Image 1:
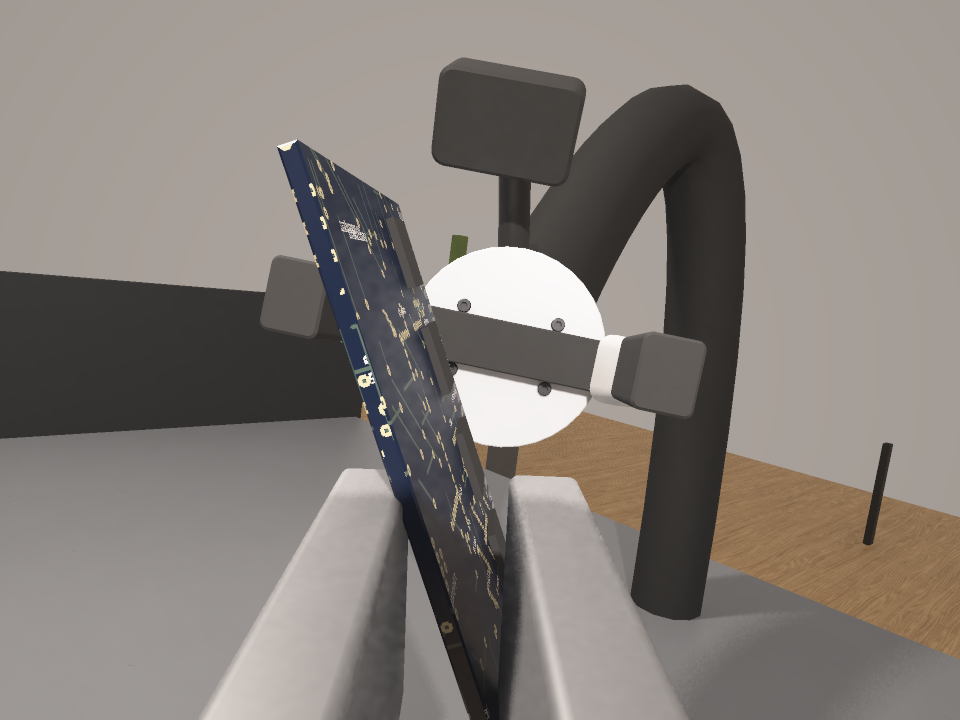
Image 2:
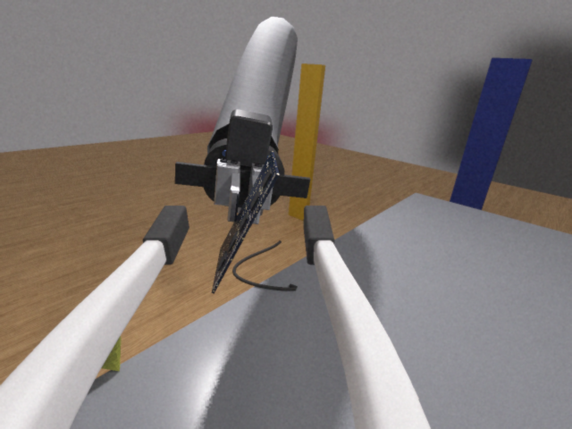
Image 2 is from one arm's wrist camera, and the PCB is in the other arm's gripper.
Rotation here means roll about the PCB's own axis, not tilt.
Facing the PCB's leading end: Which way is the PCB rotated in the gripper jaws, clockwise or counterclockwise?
clockwise
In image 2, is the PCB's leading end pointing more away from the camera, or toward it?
toward
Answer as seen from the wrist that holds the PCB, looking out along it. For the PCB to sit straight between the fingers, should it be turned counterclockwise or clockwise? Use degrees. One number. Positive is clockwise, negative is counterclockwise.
20
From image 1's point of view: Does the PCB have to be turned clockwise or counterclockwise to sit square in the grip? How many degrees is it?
clockwise, 20 deg
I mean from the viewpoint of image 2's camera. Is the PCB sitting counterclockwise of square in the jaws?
no
